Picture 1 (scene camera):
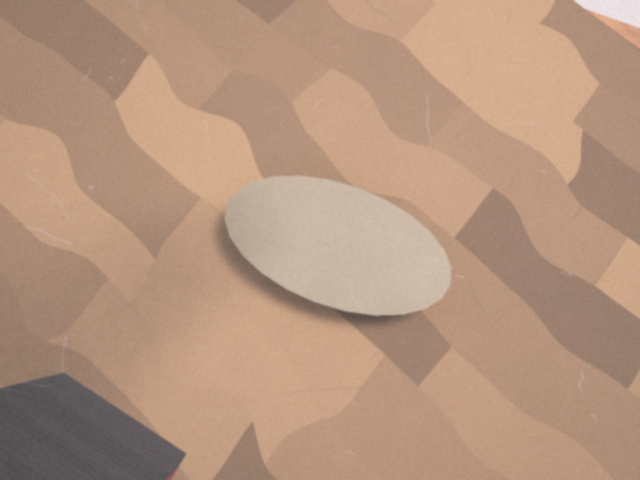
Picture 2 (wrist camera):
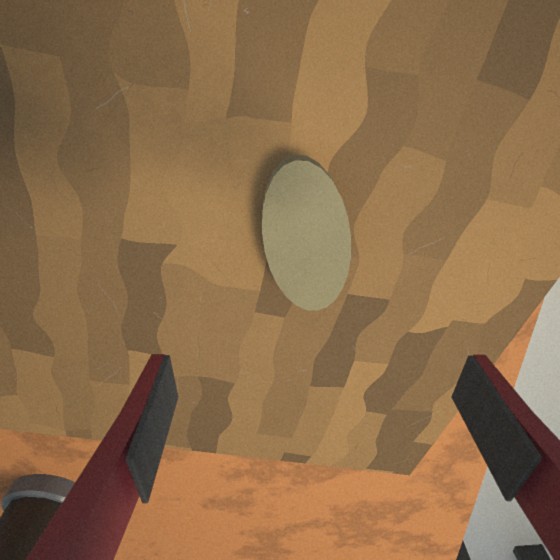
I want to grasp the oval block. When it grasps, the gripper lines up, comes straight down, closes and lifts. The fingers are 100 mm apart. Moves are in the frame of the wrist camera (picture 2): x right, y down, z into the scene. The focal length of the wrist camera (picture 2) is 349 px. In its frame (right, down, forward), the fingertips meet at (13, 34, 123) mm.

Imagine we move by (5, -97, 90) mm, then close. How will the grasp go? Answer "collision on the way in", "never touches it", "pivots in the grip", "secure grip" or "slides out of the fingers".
secure grip

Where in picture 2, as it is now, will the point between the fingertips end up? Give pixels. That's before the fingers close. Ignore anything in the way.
(309, 176)

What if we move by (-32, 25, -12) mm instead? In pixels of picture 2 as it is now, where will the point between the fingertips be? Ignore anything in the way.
(219, 465)

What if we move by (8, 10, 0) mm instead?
(339, 403)

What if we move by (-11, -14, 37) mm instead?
(284, 322)
